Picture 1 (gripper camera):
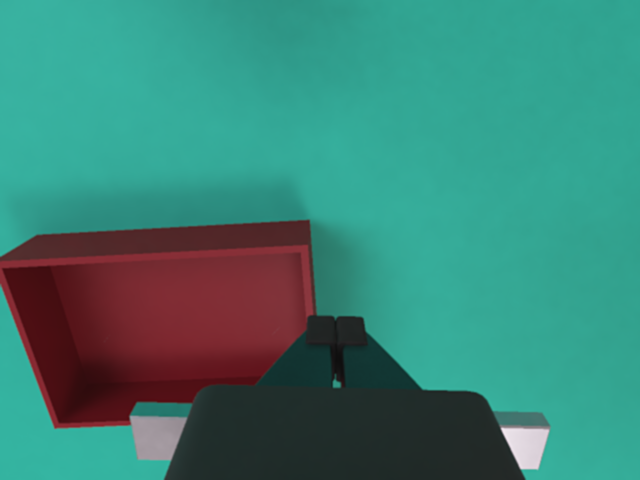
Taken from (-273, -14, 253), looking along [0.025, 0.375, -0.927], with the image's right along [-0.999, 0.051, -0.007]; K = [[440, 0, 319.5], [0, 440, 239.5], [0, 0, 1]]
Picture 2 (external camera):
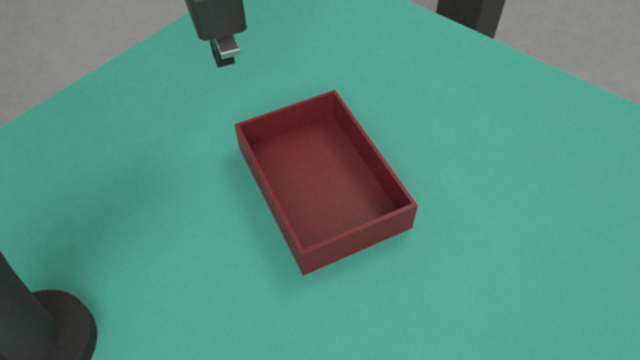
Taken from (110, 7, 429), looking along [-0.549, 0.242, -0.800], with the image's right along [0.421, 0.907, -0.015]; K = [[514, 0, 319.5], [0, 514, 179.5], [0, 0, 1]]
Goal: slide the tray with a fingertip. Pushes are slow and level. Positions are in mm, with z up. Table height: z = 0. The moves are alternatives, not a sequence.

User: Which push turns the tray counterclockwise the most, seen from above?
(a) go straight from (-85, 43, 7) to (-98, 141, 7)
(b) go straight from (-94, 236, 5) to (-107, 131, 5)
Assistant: (a)
